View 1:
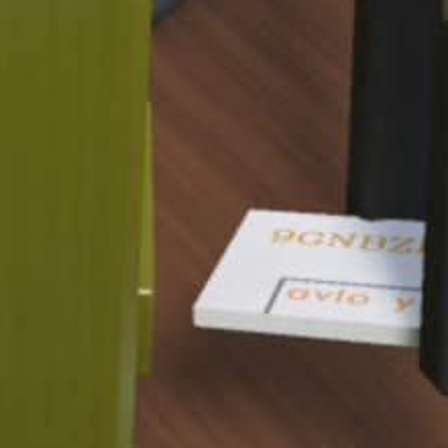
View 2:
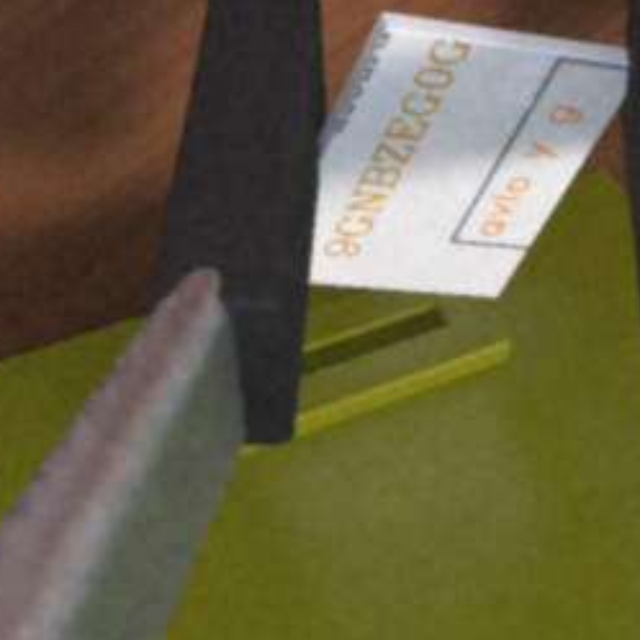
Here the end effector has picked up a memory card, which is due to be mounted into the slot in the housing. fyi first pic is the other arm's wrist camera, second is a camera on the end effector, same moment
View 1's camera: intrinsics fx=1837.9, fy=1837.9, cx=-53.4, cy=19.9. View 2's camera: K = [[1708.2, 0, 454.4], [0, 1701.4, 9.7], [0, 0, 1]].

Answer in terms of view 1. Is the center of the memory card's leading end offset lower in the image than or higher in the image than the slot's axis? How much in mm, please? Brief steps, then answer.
Leading end at (222, 264), slot at (150, 231)
Gap along the axis ≈ 7.6 mm
Pushed straight in, it lands at (150, 262)
Its miss has a component of 31.1 px down in the image
Scale that way ≈ 9.24 px/mm
Offset = 31.1 / 9.24 = 3.4 mm
Final answer: Lower, 3.4 mm
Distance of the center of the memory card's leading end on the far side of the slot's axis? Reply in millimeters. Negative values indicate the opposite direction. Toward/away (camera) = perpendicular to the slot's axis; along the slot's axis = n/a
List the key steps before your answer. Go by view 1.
View 1: leading end at (222, 264), slot at (150, 231)
View 2: leading end at (379, 280), slot at (326, 352)
Let g be the gap along the axis, d the offset away from view 1's camera, and s the offset downward in view 1
s ≈ 3.4 mm
In view 1 it looks 7.8 mm out along the axis: 1.0 g - 0.03 d = 7.8
In view 2 it looks 4.7 mm across the axis (right is positive): -0.97 d + 0.24 s = 4.7
Solving: g = 7.7 mm, d = -4.0 mm
Final answer: -4.0
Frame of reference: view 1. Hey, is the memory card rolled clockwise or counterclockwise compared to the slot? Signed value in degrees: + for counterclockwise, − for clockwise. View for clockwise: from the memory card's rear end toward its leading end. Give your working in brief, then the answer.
Across its leading end, its midline runs from (221, 255) to (222, 273)
Matched to the slot, that would run from (221, 257) to (223, 272)
So it's rolled about 14° clockwise
Final answer: -14
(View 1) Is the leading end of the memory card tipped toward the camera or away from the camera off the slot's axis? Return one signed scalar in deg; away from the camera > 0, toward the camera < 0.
18
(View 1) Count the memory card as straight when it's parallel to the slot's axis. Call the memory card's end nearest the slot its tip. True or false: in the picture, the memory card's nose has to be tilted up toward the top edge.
False
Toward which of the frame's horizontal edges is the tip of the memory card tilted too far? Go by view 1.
Toward the top edge
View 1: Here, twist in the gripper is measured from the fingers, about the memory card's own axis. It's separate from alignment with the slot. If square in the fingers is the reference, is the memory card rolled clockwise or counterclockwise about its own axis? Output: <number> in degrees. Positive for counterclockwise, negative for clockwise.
14
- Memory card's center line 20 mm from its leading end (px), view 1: (411, 280)
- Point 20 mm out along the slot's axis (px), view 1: (334, 237)
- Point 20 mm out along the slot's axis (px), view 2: (331, 201)
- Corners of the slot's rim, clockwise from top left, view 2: (200, 385), (434, 304), (446, 322), (210, 404)
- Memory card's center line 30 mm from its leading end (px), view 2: (507, 56)
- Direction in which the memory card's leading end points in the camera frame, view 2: [-0.38, 0.72, 0.58]
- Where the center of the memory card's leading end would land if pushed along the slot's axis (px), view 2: (376, 335)
